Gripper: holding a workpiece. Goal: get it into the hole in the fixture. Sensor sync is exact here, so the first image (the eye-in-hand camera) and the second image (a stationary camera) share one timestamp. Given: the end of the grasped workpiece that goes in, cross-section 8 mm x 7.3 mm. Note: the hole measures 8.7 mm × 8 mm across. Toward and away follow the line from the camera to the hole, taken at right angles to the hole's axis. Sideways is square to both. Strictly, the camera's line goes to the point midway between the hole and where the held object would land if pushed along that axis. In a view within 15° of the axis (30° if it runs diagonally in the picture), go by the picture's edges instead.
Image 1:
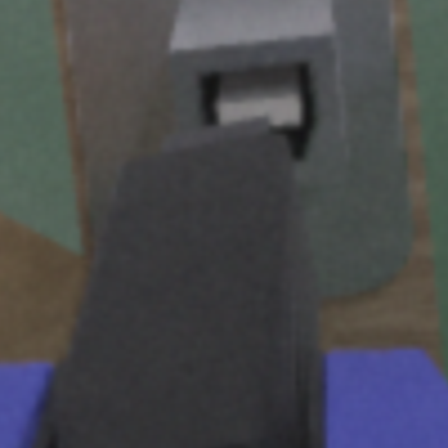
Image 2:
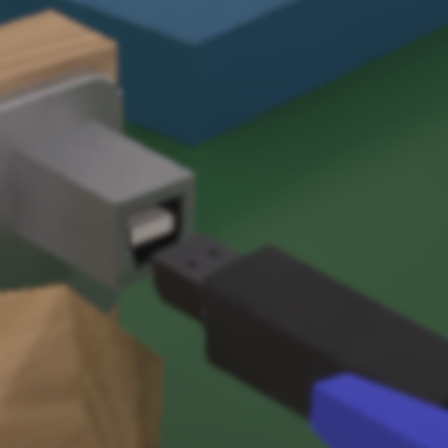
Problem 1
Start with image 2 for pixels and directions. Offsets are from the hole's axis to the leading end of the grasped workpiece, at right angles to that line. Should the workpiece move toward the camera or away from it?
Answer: away

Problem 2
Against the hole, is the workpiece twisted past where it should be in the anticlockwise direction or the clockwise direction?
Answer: anticlockwise

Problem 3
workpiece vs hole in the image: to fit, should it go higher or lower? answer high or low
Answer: high

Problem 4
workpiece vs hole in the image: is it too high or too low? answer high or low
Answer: low

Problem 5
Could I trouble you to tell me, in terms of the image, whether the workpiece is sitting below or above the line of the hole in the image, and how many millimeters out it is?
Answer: Below, 2.7 mm
